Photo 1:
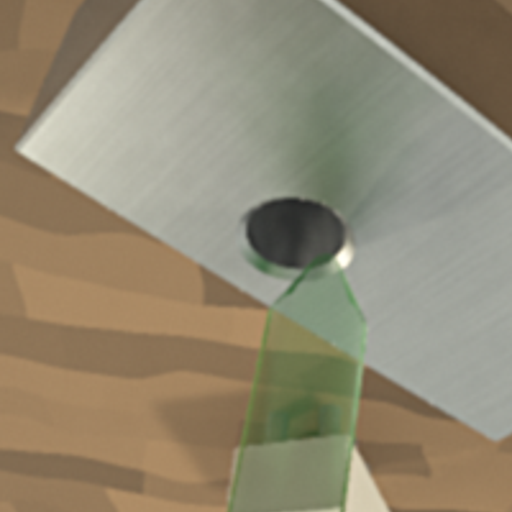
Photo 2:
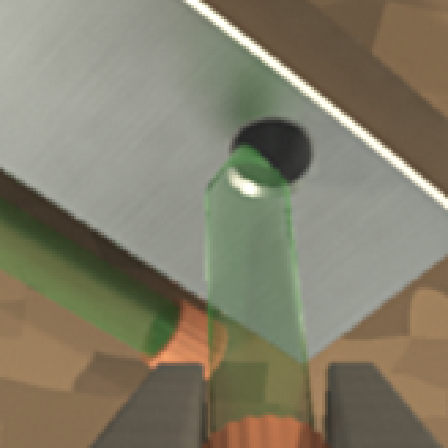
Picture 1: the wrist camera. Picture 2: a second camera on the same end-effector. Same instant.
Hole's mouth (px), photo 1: (295, 240)
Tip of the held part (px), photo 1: (326, 261)
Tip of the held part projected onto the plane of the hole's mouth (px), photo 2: (244, 147)
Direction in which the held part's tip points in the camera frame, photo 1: [0.12, -0.68, 0.72]
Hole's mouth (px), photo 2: (271, 158)
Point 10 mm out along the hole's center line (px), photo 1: (288, 296)
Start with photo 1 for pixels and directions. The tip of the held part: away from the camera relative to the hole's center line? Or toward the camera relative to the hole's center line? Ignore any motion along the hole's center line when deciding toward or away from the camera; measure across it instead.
Away
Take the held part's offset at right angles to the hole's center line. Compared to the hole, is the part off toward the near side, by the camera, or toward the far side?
Toward the far side, 2 mm.
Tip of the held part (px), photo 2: (244, 153)
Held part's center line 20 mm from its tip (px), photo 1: (308, 377)
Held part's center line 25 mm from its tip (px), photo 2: (251, 254)
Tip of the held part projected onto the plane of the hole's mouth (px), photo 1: (327, 252)
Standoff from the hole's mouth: 2 mm
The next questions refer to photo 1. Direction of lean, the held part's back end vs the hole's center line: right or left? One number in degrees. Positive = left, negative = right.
3
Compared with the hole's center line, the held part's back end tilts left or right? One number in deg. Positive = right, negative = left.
-3
